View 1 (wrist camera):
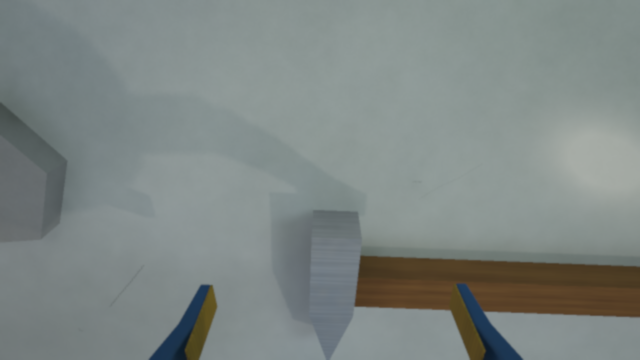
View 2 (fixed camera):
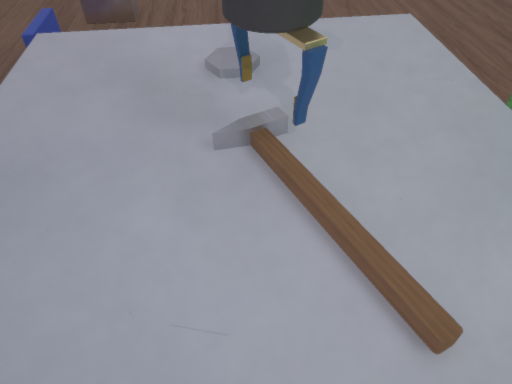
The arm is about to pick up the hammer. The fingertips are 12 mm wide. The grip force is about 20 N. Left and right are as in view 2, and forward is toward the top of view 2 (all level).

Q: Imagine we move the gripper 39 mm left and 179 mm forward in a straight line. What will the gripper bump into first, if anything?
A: Nothing
